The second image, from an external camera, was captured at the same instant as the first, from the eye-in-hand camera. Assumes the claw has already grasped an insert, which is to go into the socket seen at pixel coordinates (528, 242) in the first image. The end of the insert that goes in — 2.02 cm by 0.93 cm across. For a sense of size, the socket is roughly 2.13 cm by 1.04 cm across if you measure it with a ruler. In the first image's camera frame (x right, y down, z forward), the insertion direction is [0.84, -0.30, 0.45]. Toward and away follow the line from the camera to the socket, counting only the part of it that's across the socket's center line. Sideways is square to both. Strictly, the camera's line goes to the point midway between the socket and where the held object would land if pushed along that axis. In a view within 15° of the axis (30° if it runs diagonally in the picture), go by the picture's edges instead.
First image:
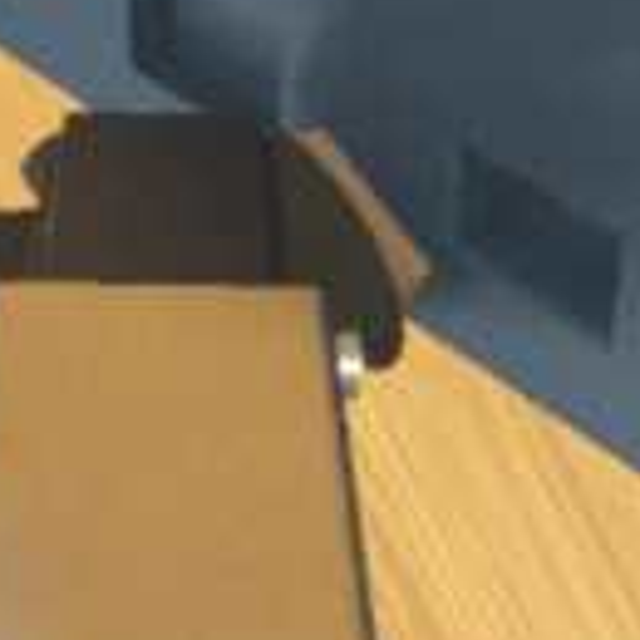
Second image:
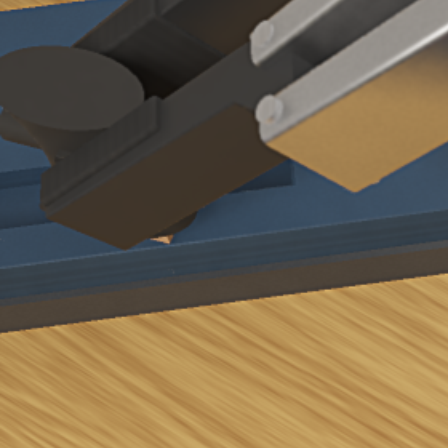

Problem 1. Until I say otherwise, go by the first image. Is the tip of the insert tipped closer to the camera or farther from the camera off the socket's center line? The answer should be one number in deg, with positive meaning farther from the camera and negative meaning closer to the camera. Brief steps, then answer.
Tip at (363, 226)
10 mm back along its center line: (286, 251)
If it were straight, that would be at (285, 254)
The difference has a component of 1.5 px closer to the camera
At about 5.29 px/mm, that's 1.5 / 5.29 = 0.3 mm
Its tail end leans asin(0.3 / 10) = 2° that way, so its tip points farther from the camera
Answer: +2
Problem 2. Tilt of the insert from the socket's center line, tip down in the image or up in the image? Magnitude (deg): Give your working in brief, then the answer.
Tip at (363, 226)
10 mm back along its center line: (286, 251)
If it were straight, that would be at (285, 254)
The difference has a component of 2.2 px up in the image
At about 9.9 px/mm, that's 2.2 / 9.9 = 0.2 mm
Its tail end leans asin(0.2 / 10) = 1° that way, so its tip points down in the image
Answer: down, 1°
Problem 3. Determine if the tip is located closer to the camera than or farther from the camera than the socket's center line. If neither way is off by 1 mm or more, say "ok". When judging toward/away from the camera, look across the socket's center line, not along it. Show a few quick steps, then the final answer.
The first image: tip at (363, 226), socket at (528, 242)
The second image: tip at (137, 216), socket at (241, 168)
Let g be the gap along the axis, d the offset away from the first image's camera, and s the offset downward in the first image
s ≈ -7.0 mm
In the first image it looks 14.9 mm out along the axis: 0.78 g + 0.62 d + 0.01 s = 14.9
In the second image it looks -24.6 mm across the axis (right is positive): -0.94 d + 0.34 s = -24.6
Solving: g = 0.4 mm, d = 23.6 mm
Answer: farther
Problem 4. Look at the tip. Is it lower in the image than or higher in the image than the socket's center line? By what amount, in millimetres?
higher, 7.0 mm
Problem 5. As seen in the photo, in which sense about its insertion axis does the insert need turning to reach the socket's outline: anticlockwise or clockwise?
anticlockwise
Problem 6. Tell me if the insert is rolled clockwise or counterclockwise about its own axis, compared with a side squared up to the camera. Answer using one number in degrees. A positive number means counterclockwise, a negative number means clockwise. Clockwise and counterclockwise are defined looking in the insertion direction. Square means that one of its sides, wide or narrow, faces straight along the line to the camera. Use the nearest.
+30
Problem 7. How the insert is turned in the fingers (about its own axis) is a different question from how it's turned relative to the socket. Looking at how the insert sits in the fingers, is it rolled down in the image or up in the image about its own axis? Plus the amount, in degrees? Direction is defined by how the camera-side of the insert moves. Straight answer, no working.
down, 25°
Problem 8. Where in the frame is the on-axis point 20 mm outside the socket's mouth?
(359, 307)
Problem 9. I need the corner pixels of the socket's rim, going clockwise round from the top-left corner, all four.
(455, 149), (617, 239), (605, 340), (448, 244)
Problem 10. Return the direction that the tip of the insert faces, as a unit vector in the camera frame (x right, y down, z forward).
[0.84, -0.27, 0.47]
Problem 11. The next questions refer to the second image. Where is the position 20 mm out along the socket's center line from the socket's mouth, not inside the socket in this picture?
(219, 117)
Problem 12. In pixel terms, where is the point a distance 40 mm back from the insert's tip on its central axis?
(73, 103)
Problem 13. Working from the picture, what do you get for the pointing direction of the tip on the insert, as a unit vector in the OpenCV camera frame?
[0.03, 0.42, 0.91]
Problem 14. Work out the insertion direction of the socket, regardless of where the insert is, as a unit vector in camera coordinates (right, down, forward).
[0.04, 0.39, 0.92]
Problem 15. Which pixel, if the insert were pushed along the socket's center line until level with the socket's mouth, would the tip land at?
(137, 216)
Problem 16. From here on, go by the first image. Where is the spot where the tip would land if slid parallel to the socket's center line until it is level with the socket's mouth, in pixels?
(366, 225)
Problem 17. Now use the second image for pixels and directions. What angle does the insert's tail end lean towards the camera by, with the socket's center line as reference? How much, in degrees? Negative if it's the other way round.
-2
